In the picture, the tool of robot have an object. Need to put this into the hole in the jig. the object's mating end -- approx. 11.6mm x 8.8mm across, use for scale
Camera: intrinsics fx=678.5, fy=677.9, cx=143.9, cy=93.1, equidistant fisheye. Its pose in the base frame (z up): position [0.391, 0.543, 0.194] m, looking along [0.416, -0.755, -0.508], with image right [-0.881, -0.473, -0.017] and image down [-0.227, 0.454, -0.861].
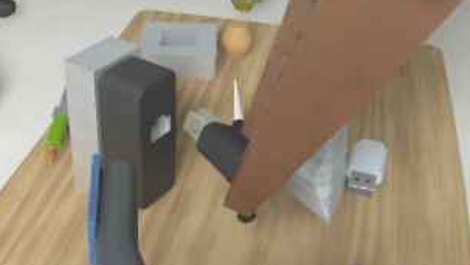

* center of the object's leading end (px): (198, 121)
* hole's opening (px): (160, 128)
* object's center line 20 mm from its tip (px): (222, 144)
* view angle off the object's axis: 37 deg
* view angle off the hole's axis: 58 deg
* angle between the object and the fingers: 71 deg
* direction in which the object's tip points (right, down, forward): [-0.37, -0.37, 0.85]
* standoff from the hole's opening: 23 mm
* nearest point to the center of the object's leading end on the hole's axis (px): (206, 148)
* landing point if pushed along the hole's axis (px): (151, 102)

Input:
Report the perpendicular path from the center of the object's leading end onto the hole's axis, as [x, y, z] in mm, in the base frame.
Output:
[-1.2, -5.9, -15.7]

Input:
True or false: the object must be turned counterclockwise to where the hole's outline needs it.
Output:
True

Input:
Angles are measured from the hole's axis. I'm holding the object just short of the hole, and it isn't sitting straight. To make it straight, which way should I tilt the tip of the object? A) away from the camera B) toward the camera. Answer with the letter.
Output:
B

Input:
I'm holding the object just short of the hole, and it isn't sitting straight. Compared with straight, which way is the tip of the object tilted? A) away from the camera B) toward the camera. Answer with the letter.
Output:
A

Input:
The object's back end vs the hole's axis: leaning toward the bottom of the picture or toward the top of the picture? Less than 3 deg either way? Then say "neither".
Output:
down

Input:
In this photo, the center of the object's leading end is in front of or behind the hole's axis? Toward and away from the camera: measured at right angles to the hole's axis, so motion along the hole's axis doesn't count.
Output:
in front

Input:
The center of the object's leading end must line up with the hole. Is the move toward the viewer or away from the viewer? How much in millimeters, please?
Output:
15 mm away

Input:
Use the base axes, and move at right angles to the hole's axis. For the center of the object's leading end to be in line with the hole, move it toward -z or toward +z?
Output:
-z

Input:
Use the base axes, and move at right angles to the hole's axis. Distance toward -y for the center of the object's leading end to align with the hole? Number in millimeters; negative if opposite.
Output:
6

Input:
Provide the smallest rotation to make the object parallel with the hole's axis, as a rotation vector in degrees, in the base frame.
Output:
[-1, -6, 28]
